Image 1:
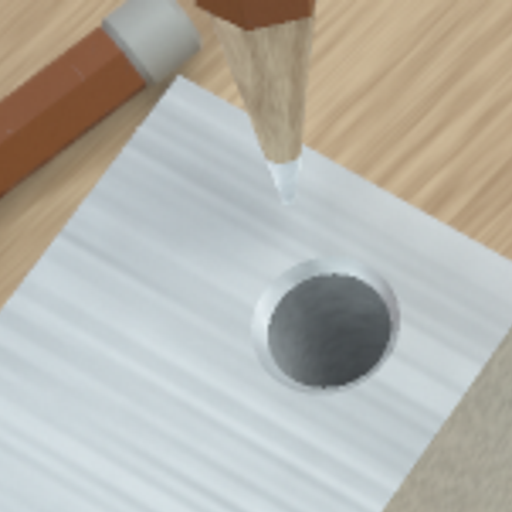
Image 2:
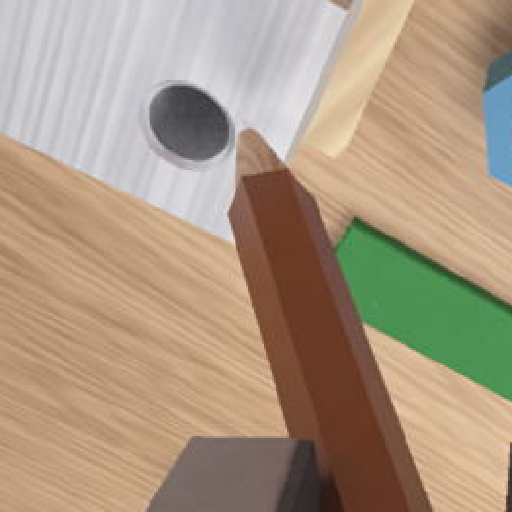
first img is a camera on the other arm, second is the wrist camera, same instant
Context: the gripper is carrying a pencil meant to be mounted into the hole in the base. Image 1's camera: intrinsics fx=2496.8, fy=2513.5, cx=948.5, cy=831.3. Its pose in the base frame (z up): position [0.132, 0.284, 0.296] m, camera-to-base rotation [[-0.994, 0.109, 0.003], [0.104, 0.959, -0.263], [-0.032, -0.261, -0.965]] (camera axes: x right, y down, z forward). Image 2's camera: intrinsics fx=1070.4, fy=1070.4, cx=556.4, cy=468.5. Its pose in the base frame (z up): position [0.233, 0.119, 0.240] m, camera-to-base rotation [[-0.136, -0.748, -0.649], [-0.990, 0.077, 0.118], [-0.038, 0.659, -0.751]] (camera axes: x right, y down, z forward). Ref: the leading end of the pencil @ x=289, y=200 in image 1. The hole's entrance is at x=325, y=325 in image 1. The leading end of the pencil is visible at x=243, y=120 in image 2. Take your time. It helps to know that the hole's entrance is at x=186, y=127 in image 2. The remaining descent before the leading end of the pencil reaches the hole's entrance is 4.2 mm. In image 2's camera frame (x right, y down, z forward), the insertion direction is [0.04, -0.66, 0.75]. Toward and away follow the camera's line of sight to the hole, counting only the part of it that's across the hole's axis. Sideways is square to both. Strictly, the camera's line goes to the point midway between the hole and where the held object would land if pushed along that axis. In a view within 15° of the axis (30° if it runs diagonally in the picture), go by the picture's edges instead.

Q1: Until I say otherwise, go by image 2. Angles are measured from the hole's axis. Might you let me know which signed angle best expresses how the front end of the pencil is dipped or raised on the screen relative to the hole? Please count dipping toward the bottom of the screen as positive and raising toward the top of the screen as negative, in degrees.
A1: -6°

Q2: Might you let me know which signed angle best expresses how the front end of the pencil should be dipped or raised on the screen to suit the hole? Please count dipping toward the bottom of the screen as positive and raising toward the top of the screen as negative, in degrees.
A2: +6°

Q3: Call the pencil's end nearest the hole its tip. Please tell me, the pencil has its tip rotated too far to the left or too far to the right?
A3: Too far to the left.

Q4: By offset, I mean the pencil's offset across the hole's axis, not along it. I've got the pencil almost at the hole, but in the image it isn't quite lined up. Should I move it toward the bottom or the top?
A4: bottom

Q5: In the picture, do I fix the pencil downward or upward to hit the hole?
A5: Fix it downward in the picture.
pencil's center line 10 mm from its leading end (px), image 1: x=275, y=101
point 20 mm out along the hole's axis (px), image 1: x=255, y=207
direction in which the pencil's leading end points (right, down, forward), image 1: [-0.09, 0.60, 0.79]
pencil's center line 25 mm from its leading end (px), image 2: x=278, y=227
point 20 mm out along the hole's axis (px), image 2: x=137, y=196
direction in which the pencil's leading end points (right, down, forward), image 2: [-0.35, -0.70, 0.63]
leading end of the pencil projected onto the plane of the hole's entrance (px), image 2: x=251, y=107
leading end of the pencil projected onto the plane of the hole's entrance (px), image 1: x=303, y=225

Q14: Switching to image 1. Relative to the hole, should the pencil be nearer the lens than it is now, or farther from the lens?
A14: Nearer

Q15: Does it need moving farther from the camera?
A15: No.
